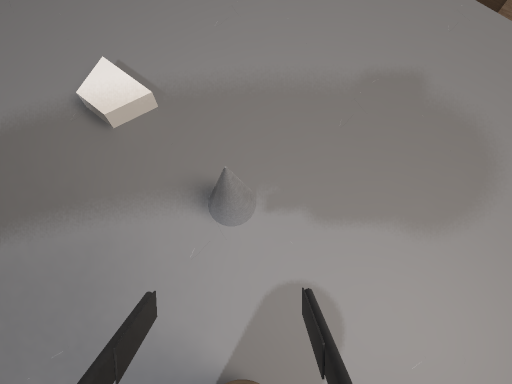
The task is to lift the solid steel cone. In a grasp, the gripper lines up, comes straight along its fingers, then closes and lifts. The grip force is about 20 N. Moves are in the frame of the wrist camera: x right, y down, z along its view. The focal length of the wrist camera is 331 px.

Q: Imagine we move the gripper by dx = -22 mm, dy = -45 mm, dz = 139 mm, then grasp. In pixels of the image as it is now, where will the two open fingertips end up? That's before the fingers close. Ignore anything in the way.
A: (181, 189) and (250, 188)

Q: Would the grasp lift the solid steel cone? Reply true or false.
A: true
